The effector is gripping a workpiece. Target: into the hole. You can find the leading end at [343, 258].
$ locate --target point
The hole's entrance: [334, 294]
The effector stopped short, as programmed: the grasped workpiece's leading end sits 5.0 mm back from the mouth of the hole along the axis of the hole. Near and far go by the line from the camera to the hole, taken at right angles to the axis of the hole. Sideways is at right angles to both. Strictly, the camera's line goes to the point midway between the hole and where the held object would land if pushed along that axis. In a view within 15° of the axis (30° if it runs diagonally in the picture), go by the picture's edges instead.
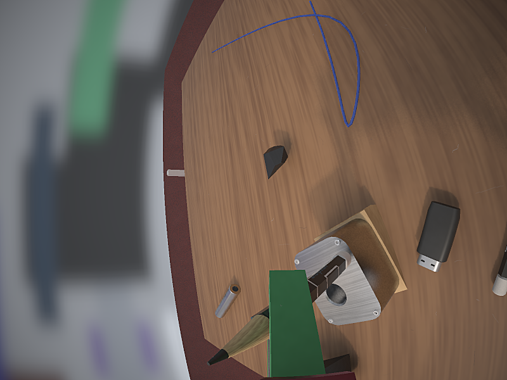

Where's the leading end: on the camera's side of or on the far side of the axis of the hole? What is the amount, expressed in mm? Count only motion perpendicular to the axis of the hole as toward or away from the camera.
camera's side, 33.9 mm
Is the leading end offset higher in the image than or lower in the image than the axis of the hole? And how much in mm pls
higher, 14.0 mm
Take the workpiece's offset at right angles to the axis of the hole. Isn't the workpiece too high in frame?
Yes
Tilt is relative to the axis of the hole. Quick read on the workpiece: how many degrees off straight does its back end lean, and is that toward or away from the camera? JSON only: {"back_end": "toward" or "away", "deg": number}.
{"back_end": "toward", "deg": 19.1}
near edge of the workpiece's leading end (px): [348, 254]
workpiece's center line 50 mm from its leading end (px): [312, 287]
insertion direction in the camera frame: [0.76, -0.24, 0.61]
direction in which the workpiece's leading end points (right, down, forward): [0.60, -0.01, 0.80]
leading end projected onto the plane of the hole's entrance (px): [347, 255]
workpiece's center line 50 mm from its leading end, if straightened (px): [290, 302]
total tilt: 19.2°
